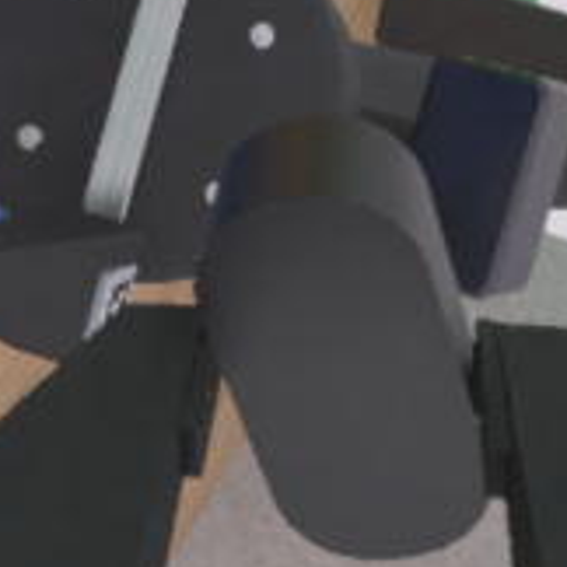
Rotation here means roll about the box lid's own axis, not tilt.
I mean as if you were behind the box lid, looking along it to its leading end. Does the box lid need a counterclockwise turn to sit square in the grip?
No
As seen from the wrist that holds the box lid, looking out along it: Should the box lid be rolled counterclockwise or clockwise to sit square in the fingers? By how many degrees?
Clockwise, 17.8 degrees
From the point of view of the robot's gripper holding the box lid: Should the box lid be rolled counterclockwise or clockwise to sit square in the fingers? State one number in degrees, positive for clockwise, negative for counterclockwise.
+17.8
